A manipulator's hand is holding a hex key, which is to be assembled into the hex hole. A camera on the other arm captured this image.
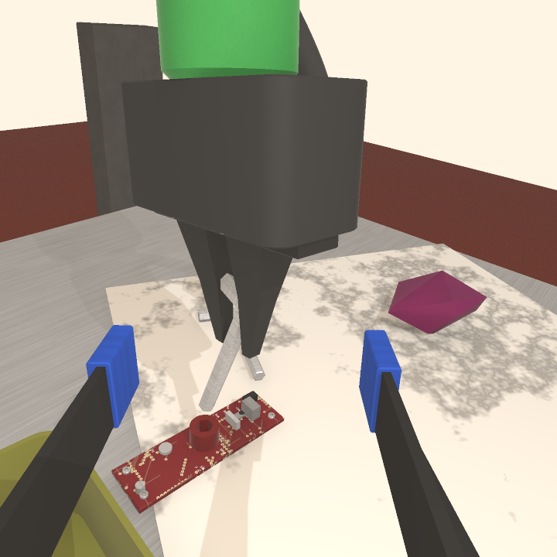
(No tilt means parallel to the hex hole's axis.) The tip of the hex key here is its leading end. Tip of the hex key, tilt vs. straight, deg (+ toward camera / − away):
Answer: -10°

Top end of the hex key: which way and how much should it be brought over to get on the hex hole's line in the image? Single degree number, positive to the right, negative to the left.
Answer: -14°

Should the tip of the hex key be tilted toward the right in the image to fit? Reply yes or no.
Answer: yes

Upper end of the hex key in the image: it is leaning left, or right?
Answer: right

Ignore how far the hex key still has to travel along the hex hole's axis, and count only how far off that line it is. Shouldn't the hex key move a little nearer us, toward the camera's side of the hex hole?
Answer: Yes

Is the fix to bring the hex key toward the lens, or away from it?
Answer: Toward the lens, 3.5 mm.

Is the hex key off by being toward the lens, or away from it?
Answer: Away from the lens, 3.5 mm.

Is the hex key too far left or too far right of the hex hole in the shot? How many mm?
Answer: Right, 0.8 mm

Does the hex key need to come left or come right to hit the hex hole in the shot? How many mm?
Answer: Left, 0.8 mm

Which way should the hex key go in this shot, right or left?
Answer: It should go left.
